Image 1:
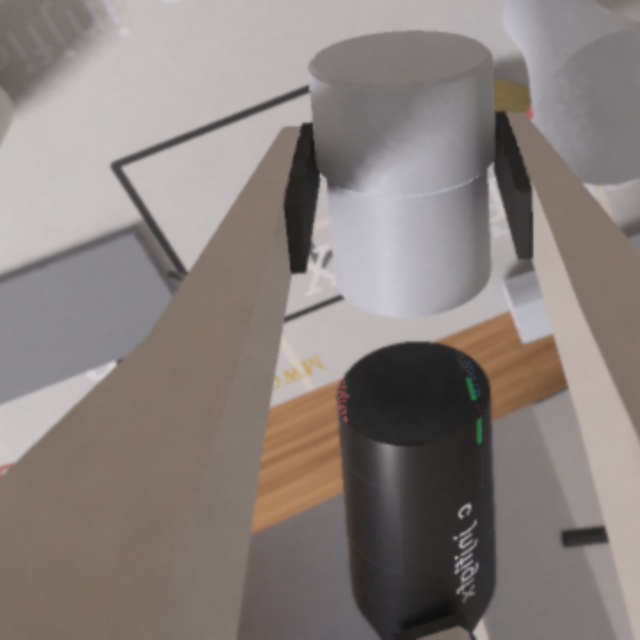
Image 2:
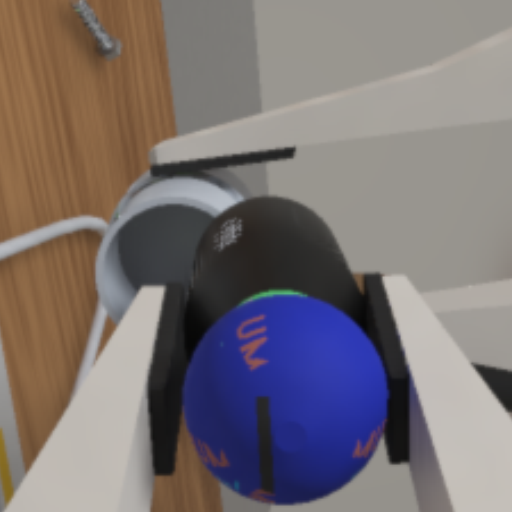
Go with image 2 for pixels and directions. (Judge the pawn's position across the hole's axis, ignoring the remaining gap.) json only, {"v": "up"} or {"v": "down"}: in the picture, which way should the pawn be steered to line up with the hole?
{"v": "down"}
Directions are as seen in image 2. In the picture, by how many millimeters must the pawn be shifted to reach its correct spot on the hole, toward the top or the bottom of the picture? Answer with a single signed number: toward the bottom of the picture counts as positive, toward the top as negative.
+3.5 mm
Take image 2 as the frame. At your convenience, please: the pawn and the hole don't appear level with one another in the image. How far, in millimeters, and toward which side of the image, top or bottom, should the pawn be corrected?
Toward the bottom, 3.5 mm
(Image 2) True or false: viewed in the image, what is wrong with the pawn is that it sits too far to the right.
True
